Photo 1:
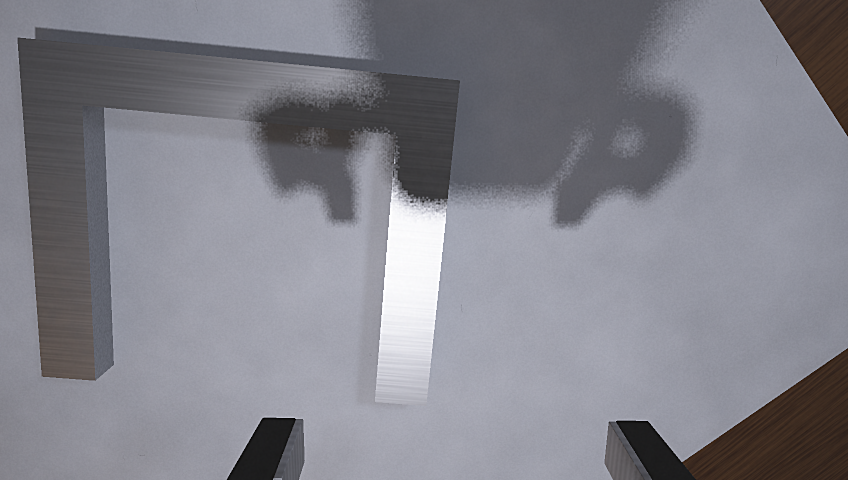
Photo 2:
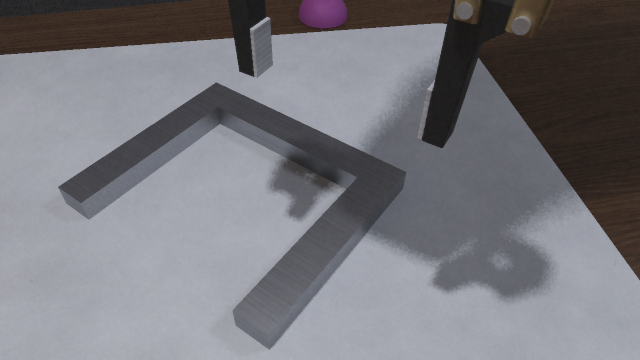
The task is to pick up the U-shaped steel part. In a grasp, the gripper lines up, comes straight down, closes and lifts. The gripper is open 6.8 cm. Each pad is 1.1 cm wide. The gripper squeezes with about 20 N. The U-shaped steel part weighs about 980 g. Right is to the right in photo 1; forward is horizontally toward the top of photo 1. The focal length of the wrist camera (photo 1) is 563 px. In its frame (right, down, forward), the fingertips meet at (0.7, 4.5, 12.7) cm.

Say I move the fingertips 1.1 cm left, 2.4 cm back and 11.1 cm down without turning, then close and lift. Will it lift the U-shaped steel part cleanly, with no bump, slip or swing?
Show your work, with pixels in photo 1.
Open fingertips: (330, 338) and (490, 339)
Their height above the table: 0.8 cm
Way in: clear.
The fingers overlap it by 0.7 cm from their tips.
Width at the pads: 2.2 cm
Once gripped, the pads press on it head-on.
Weight: about 980 g
Center of mass: (245, 191), 9.0 cm horizontally from the middle of where it's gripped
That's more twist than the pads can resist.
Answer: No.
